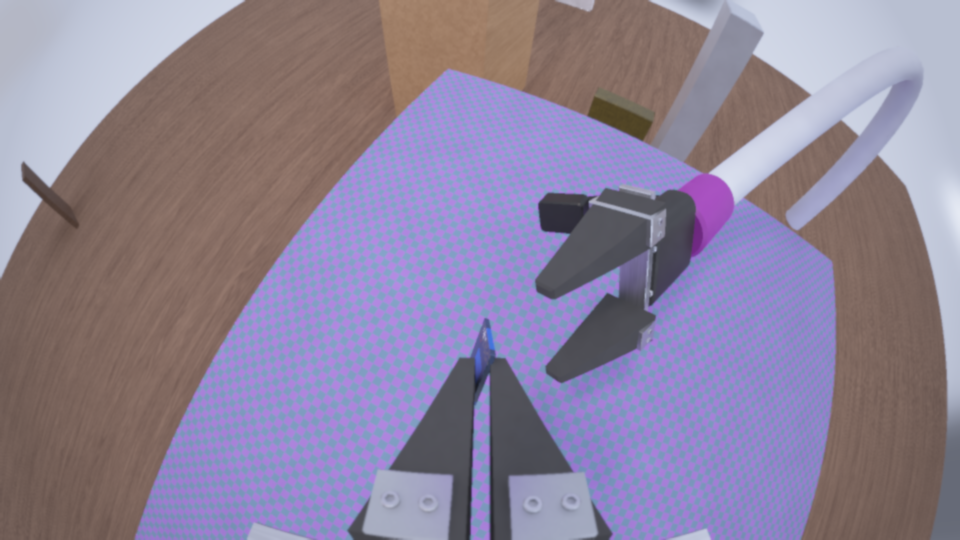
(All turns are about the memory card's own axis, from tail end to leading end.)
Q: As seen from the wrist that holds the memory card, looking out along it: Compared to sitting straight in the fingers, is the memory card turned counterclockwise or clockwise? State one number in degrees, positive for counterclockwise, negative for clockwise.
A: -18

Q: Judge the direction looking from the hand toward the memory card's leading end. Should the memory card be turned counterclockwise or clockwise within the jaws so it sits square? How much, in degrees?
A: Counterclockwise, 18°

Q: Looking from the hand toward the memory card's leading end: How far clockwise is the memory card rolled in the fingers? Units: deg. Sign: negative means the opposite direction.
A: 18
